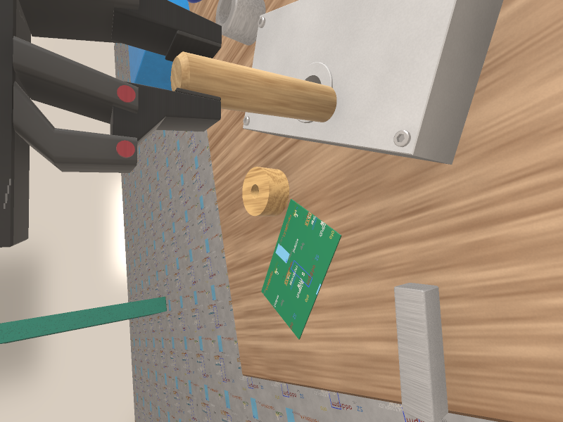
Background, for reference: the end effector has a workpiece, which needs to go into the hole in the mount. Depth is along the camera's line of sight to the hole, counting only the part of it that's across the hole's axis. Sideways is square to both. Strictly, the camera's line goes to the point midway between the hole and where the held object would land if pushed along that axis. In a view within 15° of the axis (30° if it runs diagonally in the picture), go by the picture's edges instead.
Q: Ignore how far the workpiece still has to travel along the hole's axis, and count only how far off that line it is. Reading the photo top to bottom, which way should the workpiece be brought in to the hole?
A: Toward the top
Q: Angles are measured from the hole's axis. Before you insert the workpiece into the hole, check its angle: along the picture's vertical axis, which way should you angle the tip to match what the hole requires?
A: Down
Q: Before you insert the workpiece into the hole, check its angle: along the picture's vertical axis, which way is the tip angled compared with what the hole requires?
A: Up
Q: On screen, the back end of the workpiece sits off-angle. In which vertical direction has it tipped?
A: Down
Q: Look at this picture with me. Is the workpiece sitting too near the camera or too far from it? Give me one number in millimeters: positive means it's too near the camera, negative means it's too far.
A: +18 mm
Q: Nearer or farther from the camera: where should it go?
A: farther
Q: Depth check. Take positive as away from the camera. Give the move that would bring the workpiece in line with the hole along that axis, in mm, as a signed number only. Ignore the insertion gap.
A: +18
